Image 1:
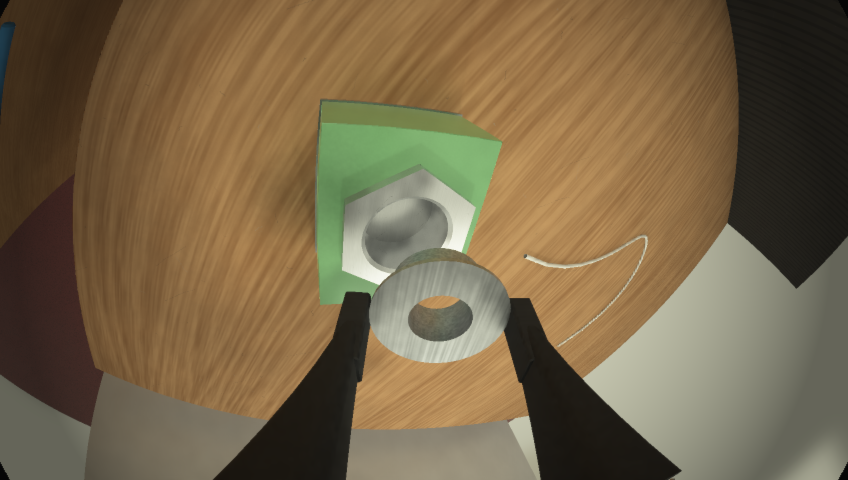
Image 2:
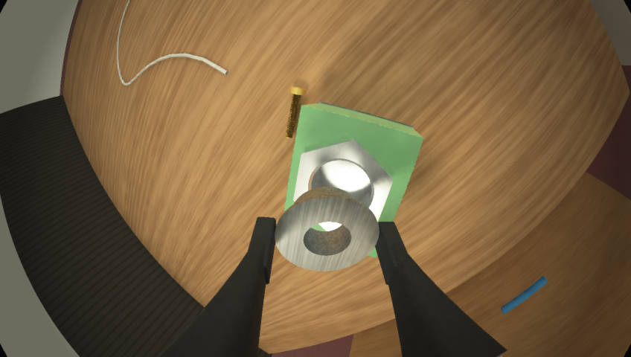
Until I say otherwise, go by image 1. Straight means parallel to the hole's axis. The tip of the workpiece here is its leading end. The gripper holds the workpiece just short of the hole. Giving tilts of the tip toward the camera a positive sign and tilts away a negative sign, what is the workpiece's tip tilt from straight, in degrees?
-13°
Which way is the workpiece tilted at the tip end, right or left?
Right
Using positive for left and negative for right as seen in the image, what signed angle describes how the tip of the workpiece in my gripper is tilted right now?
-13°
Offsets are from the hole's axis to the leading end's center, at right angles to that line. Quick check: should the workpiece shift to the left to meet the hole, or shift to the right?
It should shift to the left.
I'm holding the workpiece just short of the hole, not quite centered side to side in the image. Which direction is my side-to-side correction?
Leftward.
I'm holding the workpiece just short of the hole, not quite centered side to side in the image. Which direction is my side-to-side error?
Rightward.
